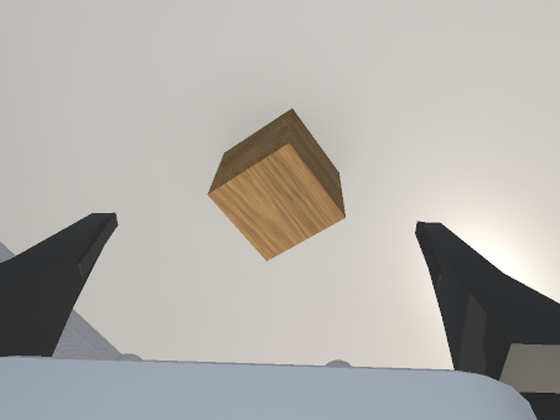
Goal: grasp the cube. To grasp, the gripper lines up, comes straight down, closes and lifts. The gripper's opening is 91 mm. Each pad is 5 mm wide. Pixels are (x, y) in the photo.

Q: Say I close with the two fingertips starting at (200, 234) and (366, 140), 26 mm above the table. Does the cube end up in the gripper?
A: Yes.
